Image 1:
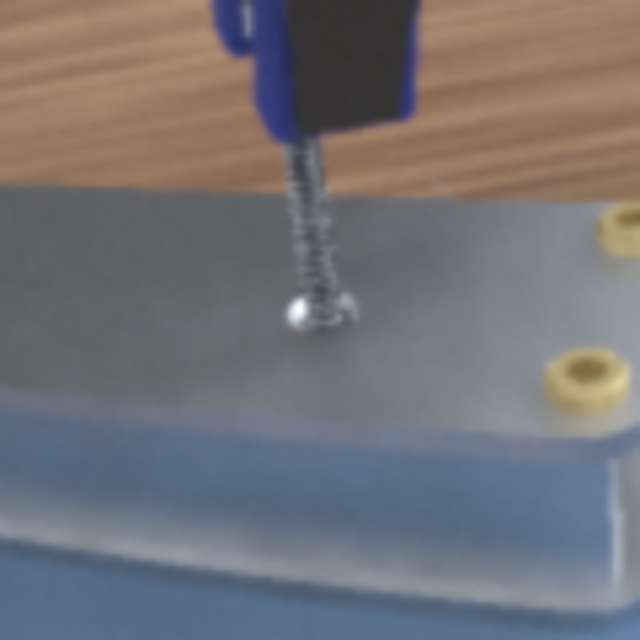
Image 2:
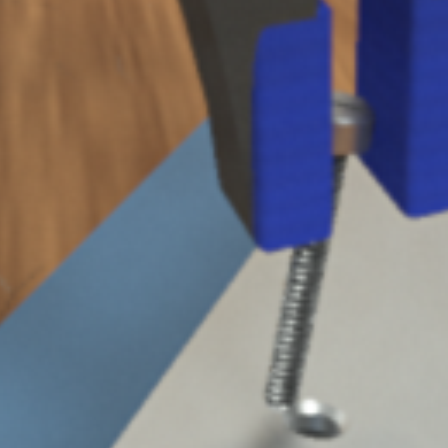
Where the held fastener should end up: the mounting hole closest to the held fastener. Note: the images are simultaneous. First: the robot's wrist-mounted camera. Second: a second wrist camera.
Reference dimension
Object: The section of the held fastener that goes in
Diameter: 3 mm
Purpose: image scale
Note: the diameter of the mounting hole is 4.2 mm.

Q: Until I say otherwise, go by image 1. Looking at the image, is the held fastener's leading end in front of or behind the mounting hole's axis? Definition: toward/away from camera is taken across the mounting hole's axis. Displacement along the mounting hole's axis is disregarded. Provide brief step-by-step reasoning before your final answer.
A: Image 1: leading end at [323, 317], mounting hole at [324, 311]
Image 2: leading end at [280, 403], mounting hole at [316, 420]
Let g be the gap along the axis, d the offset away from image 1's camera, and s the offset to the right in image 1
s ≈ -0.1 mm
In image 1 it looks -0.4 mm out along the axis: 0.84 g + 0.54 d = -0.4
In image 2 it looks -3.1 mm across the axis (right is positive): 0.97 d + 0.26 s = -3.1
Solving: g = 1.6 mm, d = -3.2 mm
Answer: In front
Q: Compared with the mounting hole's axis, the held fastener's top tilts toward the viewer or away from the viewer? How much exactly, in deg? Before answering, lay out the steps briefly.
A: Leading end at [323, 317]
10 mm back along its center line: [309, 201]
If it were straight, that would be at [304, 204]
The difference has a component of 1.6 px away from the viewer
At about 6.43 px/mm, that's 1.6 / 6.43 = 0.2 mm
Its top leans asin(0.2 / 10) = 1° that way, so its leading end points toward the viewer
Answer: 1° away
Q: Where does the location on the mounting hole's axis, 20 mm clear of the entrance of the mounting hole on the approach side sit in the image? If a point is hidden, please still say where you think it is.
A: [283, 82]
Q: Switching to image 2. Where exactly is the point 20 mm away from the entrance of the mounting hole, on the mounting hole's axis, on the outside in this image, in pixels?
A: [353, 199]
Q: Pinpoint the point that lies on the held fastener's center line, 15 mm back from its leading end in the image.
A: [312, 241]
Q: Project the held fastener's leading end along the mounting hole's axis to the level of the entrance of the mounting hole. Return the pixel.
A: [277, 418]
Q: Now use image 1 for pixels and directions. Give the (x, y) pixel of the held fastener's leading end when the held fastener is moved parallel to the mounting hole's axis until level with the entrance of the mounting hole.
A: [326, 333]
